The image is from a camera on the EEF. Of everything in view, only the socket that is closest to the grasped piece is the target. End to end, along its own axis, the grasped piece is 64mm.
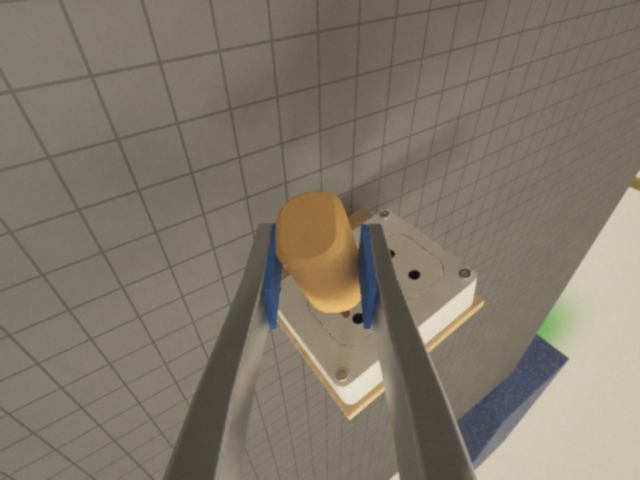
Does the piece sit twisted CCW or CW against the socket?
It sits twisted 35.4° CW.

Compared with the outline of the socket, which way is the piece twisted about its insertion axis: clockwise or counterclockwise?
It's twisted clockwise.

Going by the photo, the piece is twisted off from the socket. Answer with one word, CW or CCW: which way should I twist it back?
CCW

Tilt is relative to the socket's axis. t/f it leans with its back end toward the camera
true

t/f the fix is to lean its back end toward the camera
false

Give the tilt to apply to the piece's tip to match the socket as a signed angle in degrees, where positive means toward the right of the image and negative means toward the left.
-4.5°

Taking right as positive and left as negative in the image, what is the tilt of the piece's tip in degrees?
4.5°
